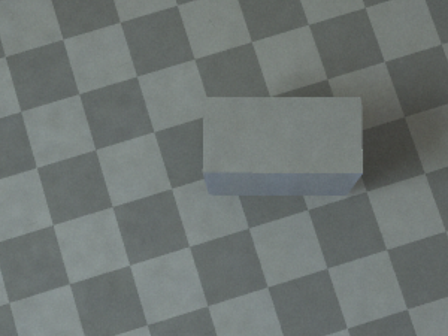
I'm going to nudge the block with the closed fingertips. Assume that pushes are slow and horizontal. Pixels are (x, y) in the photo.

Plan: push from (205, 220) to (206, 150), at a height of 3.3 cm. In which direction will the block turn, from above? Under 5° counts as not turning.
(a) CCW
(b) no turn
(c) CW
c
